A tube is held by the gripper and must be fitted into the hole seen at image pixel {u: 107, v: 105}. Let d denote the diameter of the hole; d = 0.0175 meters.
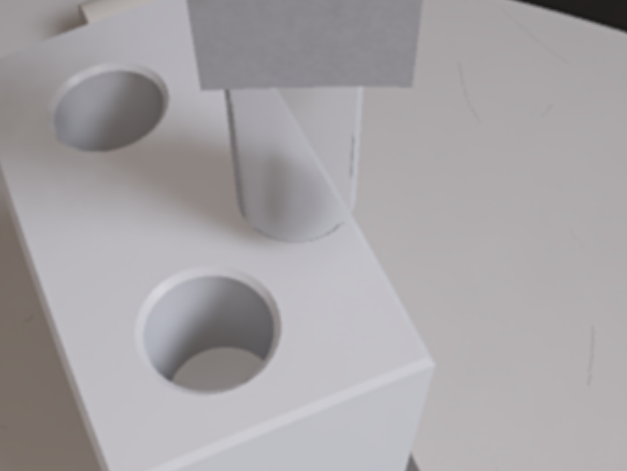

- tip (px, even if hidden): [296, 198]
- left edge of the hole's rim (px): [52, 117]
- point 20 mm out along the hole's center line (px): [81, 13]
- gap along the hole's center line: 2.5 mm
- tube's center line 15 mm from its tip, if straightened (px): [294, 128]
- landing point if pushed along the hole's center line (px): [296, 208]

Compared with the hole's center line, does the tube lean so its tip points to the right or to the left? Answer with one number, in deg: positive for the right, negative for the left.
0

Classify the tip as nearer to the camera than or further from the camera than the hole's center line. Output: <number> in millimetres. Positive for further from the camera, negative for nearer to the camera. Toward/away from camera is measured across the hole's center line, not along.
-26.5
